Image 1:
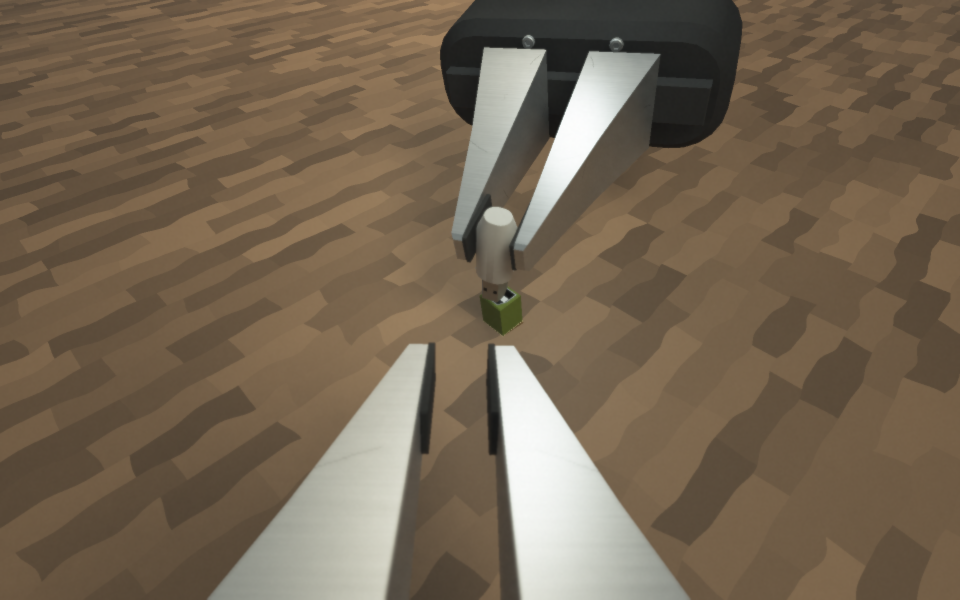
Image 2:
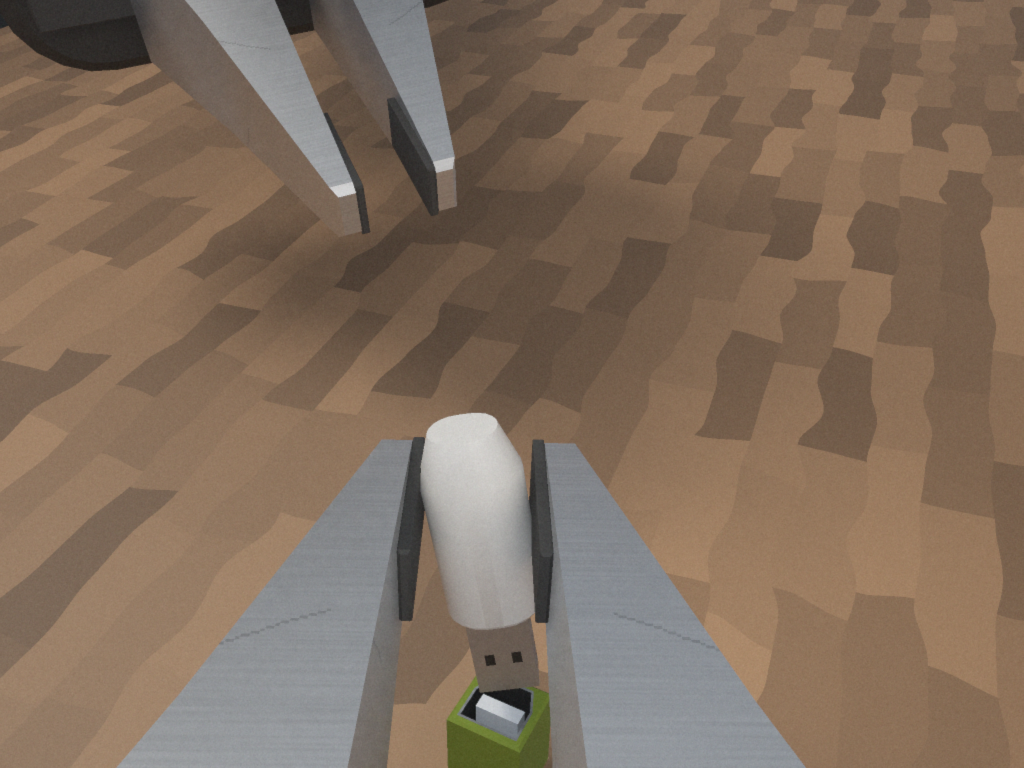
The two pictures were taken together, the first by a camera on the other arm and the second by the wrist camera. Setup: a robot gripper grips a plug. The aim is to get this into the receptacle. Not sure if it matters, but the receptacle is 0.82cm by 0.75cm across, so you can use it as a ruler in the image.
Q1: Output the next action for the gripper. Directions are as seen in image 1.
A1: Tilt the plug's rear end 6 deg left and 9 deg away from the camera, pivoting on its tip. Roll it 27 deg clockwise, as seen from its rear end. Shift the plug 2.3 mm right and 2.0 mm away from the camera. Then slide it straight in.
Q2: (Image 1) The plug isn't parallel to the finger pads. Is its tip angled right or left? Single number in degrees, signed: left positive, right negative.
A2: 10
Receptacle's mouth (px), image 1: (499, 294)
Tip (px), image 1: (493, 292)
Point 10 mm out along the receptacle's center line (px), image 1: (497, 275)
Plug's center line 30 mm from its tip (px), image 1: (497, 235)
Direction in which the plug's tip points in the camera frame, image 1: [-0.02, 0.56, 0.83]
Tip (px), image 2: (509, 670)
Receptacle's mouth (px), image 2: (500, 705)
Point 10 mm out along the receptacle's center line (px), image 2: (501, 654)
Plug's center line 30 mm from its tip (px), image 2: (473, 487)
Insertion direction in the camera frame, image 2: [-0.02, 0.85, 0.53]
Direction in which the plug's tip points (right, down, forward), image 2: [0.14, 0.88, 0.45]
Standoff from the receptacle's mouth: 3.7 mm
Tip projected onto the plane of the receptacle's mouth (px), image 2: (509, 688)
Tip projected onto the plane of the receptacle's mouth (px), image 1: (494, 299)
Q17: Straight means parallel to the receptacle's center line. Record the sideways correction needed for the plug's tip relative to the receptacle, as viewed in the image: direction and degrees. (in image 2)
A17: Left, 10°
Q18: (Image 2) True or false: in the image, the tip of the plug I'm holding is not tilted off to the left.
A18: True
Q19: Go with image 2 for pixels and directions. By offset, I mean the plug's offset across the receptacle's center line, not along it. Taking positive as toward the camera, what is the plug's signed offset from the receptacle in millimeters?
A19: -2.8 mm
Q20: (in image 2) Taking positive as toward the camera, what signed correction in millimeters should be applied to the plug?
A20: +2.8 mm
